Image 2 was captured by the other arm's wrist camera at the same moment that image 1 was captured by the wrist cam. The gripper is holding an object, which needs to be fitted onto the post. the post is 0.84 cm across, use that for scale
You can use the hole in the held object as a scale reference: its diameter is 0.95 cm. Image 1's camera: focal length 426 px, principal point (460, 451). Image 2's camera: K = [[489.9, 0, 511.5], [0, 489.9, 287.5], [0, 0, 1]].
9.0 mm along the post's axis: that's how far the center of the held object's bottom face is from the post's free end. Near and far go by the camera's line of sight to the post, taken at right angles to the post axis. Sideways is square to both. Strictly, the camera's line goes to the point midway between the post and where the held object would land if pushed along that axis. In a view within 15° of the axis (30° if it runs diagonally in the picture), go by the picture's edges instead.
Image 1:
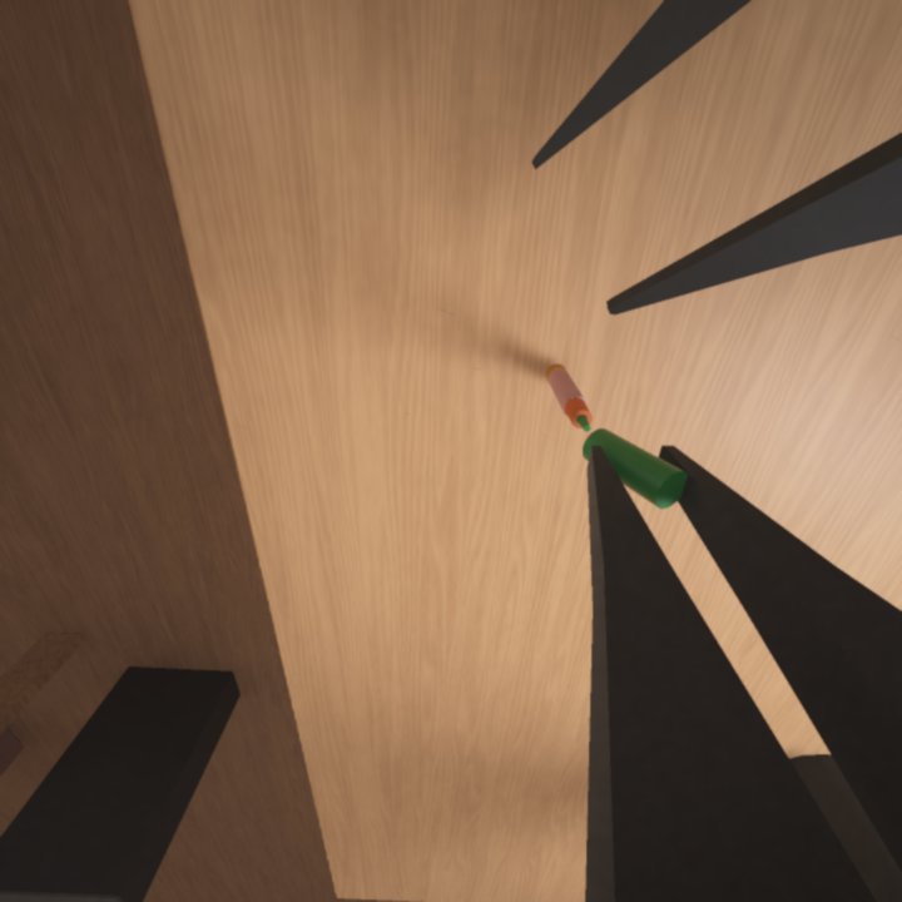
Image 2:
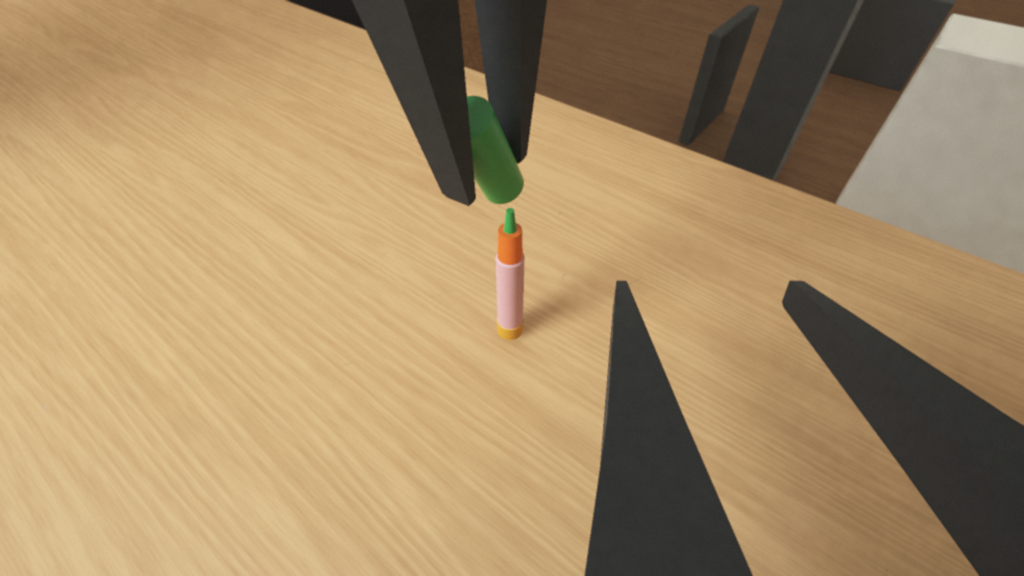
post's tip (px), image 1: (587, 428)
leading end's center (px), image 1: (596, 444)
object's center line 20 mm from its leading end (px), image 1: (642, 472)
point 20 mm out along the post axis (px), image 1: (602, 456)
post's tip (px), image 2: (510, 210)
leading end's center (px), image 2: (503, 185)
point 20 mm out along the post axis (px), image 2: (510, 152)
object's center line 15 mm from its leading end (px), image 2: (487, 156)
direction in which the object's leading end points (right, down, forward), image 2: [0.25, 0.32, 0.91]
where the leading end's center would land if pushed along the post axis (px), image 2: (503, 210)
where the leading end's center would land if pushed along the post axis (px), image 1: (589, 432)
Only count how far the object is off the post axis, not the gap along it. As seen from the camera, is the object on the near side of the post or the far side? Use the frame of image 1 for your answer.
far
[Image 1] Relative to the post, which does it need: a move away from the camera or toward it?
toward
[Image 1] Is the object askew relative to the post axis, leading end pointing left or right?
left
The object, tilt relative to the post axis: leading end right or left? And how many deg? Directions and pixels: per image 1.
left, 22°
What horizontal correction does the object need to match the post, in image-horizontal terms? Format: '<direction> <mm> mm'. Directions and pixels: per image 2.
right 2 mm
